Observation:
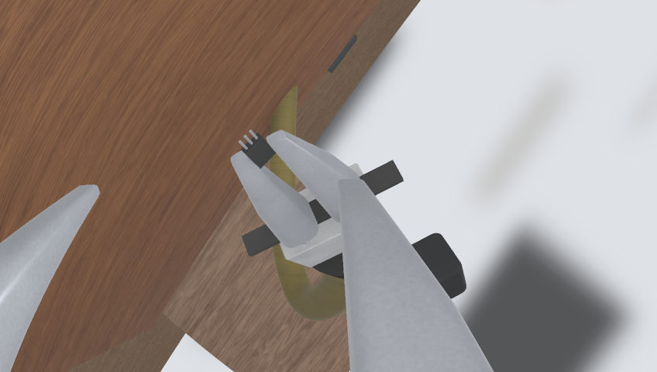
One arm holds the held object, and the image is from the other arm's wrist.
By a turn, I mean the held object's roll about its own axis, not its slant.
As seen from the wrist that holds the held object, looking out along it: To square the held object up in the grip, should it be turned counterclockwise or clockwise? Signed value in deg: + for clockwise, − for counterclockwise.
-21

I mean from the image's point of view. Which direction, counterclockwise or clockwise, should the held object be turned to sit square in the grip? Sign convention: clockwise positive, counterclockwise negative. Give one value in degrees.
21

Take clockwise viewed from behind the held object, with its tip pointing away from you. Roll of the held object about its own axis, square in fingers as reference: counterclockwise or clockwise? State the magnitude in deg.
Clockwise, 21°

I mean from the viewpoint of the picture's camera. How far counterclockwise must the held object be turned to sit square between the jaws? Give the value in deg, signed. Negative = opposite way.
-21
